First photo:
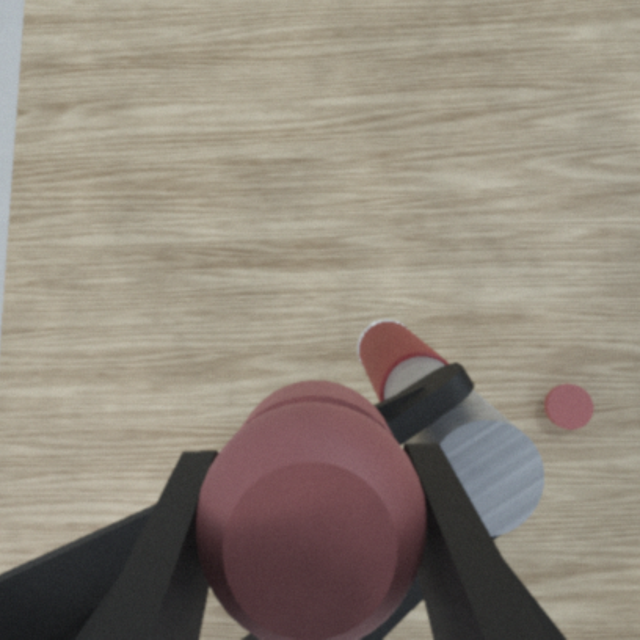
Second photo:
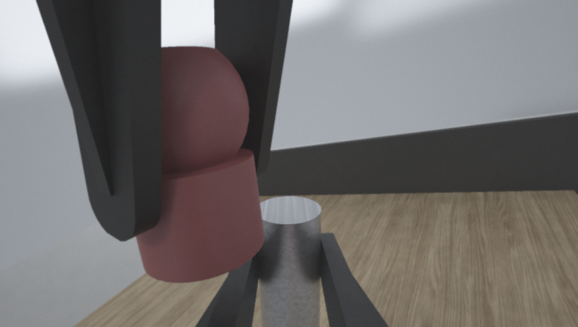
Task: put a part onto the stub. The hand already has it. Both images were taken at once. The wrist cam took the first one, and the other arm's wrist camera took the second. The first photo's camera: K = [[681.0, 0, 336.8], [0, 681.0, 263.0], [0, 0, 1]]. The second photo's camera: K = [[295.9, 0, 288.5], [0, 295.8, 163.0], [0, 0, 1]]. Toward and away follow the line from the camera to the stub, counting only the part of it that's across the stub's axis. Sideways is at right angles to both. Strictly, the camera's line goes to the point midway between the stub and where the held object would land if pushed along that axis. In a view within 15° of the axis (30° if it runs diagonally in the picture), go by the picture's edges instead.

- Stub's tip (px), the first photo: (486, 478)
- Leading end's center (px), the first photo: (315, 460)
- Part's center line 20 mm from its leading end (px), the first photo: (313, 495)
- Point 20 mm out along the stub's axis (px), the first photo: (526, 529)
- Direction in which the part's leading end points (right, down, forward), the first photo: [-0.02, 0.06, 1.00]
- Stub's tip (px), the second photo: (288, 208)
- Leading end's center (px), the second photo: (206, 246)
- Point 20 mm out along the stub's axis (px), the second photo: (286, 140)
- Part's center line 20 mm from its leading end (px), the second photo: (189, 157)
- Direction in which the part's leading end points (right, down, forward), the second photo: [0.10, 0.96, 0.25]
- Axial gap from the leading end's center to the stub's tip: 1.2 mm
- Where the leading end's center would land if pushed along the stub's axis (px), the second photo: (207, 251)
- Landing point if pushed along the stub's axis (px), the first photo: (315, 458)
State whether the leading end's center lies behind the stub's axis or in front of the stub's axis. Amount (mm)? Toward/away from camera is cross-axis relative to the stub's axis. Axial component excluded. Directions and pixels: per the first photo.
13.9 mm in front
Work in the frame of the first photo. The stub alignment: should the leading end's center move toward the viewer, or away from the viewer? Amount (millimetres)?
13.9 mm away
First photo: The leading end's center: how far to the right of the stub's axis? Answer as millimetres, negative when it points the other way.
-24.0
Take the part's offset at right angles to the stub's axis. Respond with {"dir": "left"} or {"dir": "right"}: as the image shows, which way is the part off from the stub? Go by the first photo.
{"dir": "left"}
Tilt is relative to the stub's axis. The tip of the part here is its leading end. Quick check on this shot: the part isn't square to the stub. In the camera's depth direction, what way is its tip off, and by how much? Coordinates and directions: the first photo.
Away from the camera, 5°
